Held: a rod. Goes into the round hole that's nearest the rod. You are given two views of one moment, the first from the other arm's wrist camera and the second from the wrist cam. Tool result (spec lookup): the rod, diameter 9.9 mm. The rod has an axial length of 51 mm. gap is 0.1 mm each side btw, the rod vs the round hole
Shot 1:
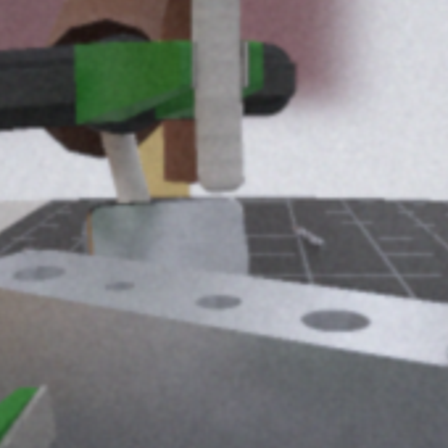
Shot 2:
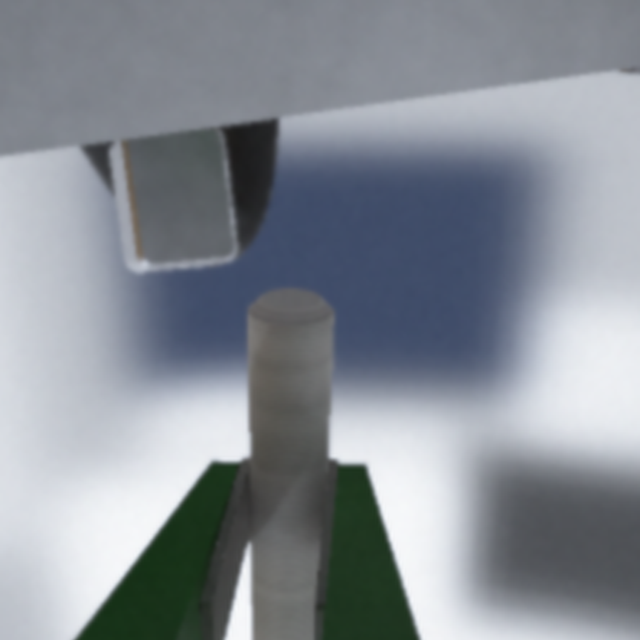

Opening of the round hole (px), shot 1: (218, 301)
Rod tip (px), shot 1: (222, 190)
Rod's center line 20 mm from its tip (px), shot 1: (218, 98)
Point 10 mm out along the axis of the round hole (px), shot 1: (218, 256)
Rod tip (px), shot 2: (291, 297)
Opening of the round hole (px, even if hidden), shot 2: (264, 81)
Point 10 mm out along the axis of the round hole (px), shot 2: (268, 172)
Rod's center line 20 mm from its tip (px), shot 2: (289, 451)
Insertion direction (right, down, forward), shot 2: [0.01, -0.91, -0.41]
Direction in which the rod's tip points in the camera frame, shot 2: [0.05, -0.92, -0.38]
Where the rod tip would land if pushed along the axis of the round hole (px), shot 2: (283, 87)
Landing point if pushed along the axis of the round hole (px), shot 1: (222, 293)
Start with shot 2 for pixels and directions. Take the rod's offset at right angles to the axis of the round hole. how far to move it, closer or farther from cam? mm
farther, 6 mm
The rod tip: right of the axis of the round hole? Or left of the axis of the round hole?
Right
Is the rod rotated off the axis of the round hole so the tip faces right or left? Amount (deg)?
3° right
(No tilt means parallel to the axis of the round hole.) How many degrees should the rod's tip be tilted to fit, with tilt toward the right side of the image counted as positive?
-3°
